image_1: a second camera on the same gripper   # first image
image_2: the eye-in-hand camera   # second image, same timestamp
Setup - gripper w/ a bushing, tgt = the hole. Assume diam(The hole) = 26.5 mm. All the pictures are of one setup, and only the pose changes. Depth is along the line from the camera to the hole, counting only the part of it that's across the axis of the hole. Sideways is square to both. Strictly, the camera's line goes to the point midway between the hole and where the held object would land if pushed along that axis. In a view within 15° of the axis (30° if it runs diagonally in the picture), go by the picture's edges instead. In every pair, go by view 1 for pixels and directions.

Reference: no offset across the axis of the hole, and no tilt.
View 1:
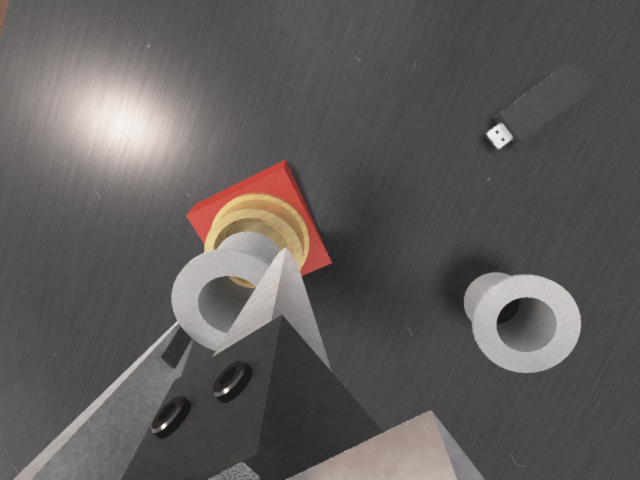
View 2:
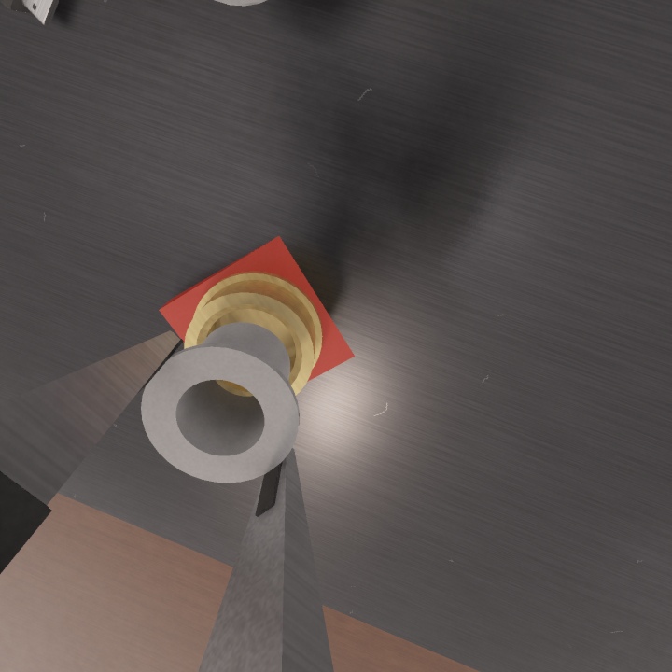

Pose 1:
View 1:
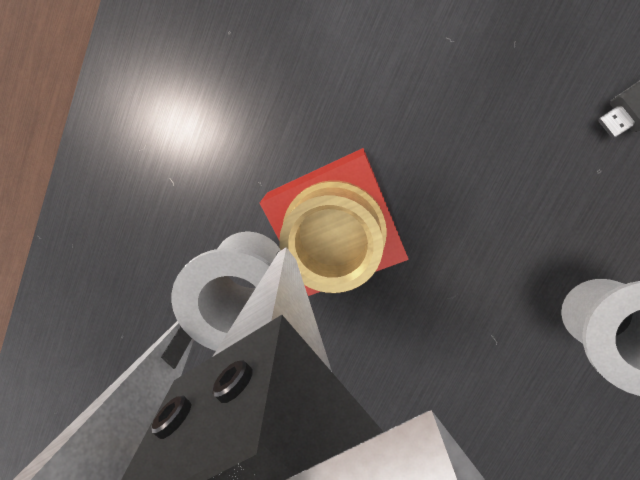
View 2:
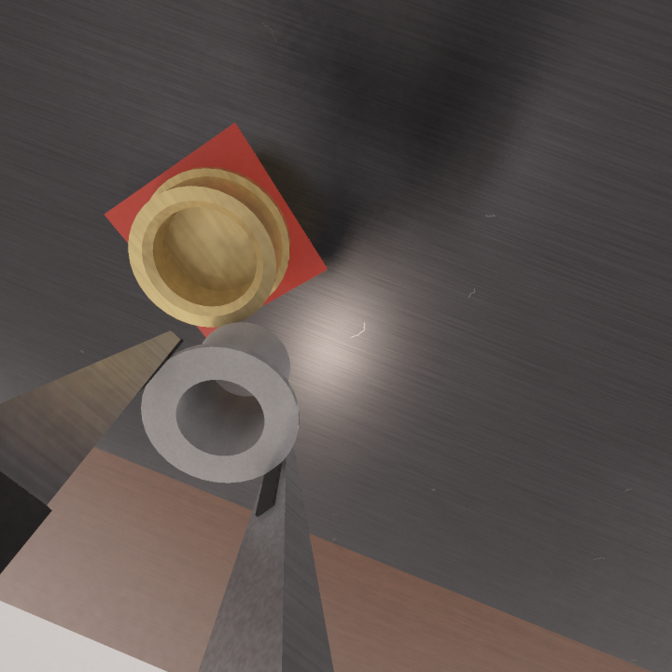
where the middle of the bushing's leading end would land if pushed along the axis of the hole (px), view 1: x=254, y=258
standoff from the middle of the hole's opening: 5.0 mm

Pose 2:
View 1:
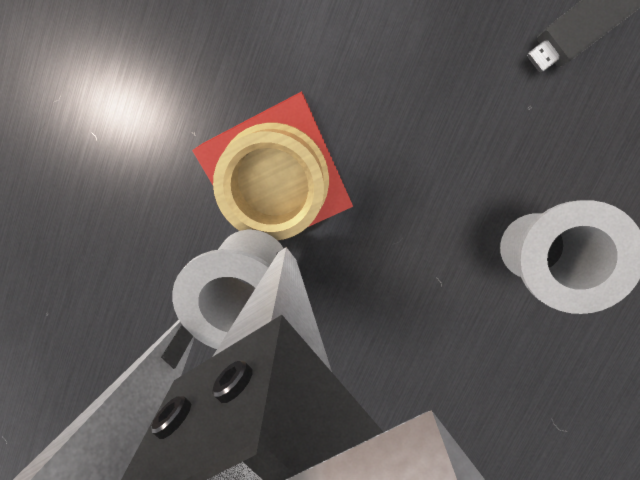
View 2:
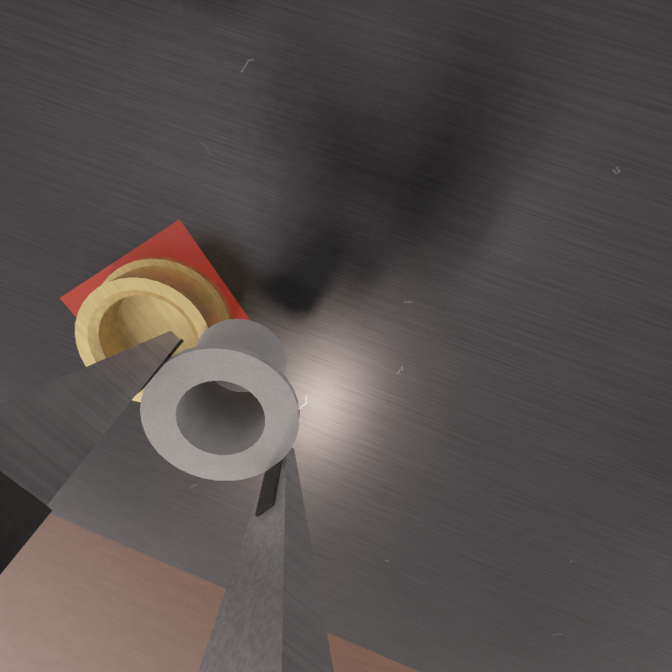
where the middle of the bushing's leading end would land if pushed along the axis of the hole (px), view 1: x=254, y=259
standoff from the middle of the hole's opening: 2.3 mm

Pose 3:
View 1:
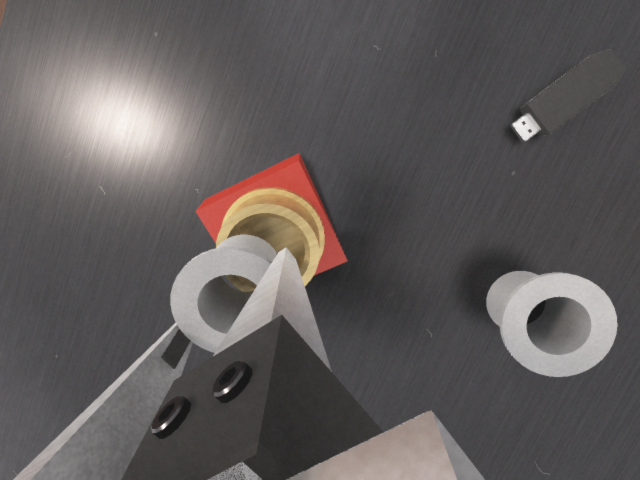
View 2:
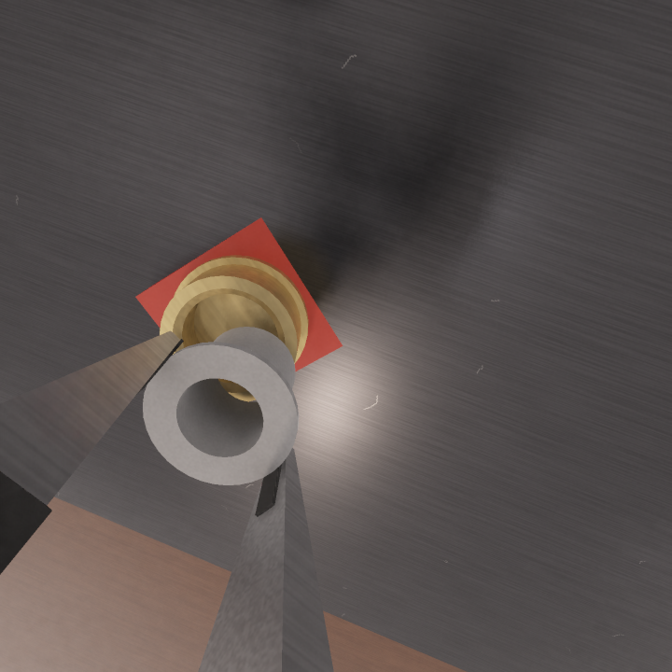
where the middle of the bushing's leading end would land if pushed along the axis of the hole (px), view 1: x=246, y=265
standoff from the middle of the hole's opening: 1.6 mm

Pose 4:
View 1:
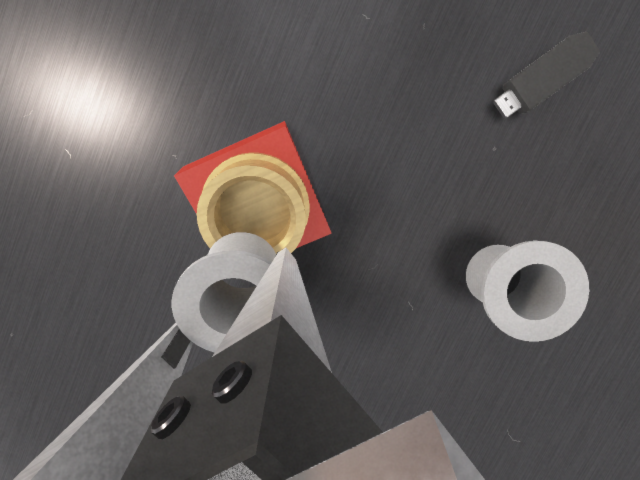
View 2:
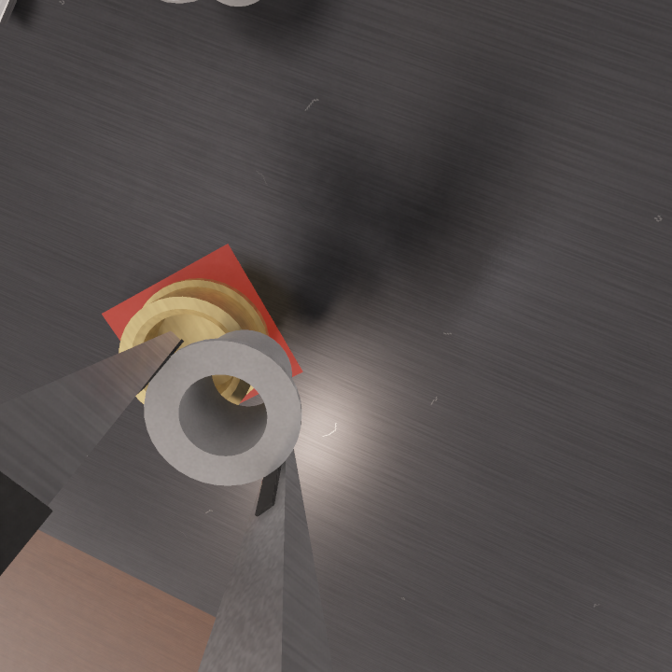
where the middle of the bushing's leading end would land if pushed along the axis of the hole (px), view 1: x=243, y=262
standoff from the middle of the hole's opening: 1.7 mm
